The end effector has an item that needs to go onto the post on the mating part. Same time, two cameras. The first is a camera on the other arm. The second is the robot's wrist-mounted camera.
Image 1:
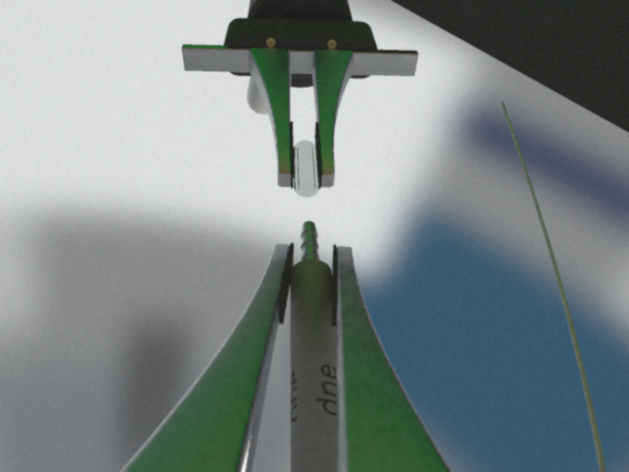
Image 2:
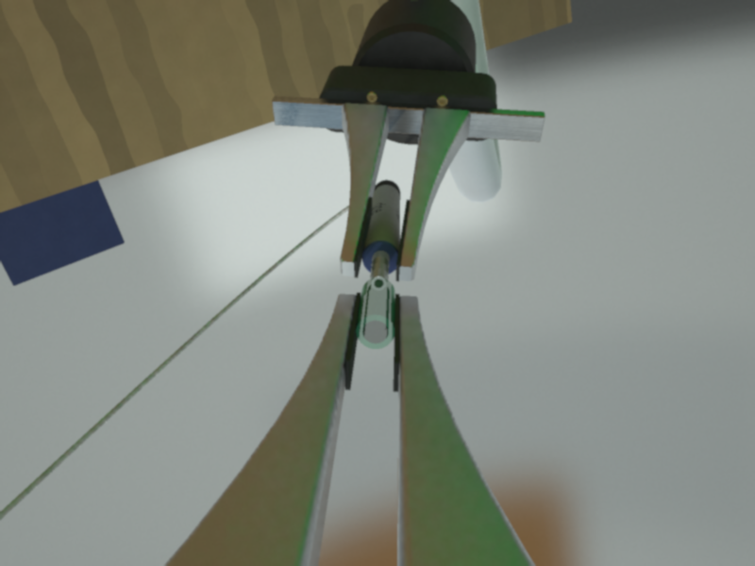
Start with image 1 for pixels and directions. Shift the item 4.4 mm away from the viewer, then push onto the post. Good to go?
Yes. It's already straight, so go ahead.
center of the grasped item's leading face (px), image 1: (306, 187)
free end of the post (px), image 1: (308, 225)
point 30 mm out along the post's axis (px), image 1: (306, 178)
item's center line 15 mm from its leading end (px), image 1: (305, 165)
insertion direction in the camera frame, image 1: [0.04, 0.67, -0.74]
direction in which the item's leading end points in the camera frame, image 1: [0.04, 0.67, -0.74]
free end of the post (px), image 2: (378, 283)
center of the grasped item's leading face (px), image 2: (378, 292)
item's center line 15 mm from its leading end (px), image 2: (376, 313)
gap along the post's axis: 17.7 mm
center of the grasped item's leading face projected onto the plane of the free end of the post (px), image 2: (380, 271)
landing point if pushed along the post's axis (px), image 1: (308, 216)
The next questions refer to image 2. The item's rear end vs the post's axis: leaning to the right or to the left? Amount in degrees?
0 degrees
